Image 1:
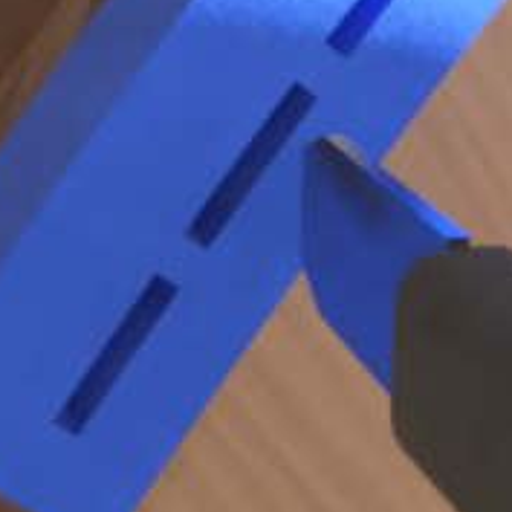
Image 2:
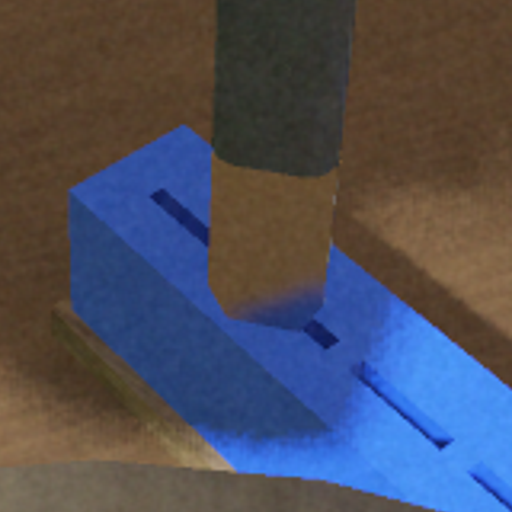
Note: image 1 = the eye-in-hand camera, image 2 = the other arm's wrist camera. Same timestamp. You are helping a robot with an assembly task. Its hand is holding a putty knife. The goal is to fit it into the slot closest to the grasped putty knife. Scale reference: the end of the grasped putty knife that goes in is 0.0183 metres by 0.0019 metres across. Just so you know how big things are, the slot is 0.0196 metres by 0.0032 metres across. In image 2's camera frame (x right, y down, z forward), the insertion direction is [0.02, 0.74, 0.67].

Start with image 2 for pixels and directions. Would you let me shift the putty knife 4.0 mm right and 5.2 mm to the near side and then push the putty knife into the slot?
Not yet. That move goes the wrong way. Twist the putty knife 36.3° clockwise, as seen from its rear end. Shift the putty knife 4.0 mm right and 5.2 mm to the far side. Then push it straight in.
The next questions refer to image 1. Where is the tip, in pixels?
x=305, y=201
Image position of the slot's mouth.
x=250, y=165
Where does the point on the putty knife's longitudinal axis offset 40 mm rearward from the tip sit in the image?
x=458, y=351
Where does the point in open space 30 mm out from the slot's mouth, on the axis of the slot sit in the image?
x=337, y=260
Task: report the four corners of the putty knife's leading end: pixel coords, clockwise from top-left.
x=302, y=146, x=311, y=146, x=308, y=255, x=299, y=256
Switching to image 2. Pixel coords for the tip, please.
x=263, y=322
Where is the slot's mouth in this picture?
x=290, y=308
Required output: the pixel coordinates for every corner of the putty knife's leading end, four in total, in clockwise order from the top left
x=228, y=313, x=300, y=327, x=299, y=332, x=227, y=318
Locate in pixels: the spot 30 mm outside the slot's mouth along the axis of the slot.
x=305, y=179
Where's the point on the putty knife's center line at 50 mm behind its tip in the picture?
x=279, y=96
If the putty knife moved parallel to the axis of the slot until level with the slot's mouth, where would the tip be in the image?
x=262, y=329
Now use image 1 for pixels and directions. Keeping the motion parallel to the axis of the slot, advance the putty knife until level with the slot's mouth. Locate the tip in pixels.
x=300, y=197
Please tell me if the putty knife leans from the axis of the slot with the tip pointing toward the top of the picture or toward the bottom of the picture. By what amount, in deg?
up, 0.9°
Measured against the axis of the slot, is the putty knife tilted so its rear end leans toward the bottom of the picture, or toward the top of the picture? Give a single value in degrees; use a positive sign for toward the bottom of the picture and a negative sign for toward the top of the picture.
0.9
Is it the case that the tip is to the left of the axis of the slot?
no
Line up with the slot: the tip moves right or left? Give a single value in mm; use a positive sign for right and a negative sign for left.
-5.0
